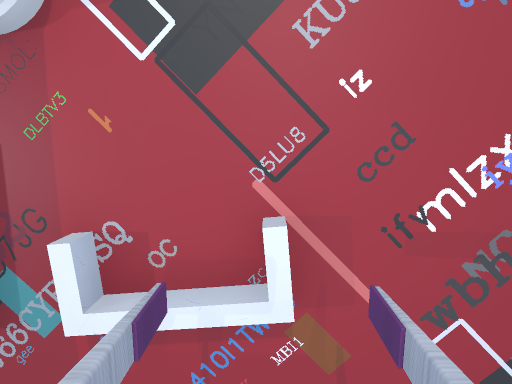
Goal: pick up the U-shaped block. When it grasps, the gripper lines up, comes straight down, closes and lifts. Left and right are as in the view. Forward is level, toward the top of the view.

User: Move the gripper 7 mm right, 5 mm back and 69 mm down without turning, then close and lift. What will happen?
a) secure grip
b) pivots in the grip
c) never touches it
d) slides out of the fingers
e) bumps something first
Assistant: a

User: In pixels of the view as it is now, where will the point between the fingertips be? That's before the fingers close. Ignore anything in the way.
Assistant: (277, 256)

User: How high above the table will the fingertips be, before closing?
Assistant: 13 mm

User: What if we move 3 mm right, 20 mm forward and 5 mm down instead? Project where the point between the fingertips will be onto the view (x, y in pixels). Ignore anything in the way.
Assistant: (274, 253)

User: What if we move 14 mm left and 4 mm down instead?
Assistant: (237, 293)

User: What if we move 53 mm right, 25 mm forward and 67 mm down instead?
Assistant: (347, 214)

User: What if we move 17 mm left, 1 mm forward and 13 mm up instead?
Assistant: (225, 309)

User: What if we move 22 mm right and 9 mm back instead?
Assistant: (313, 317)

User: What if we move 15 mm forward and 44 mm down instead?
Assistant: (267, 238)
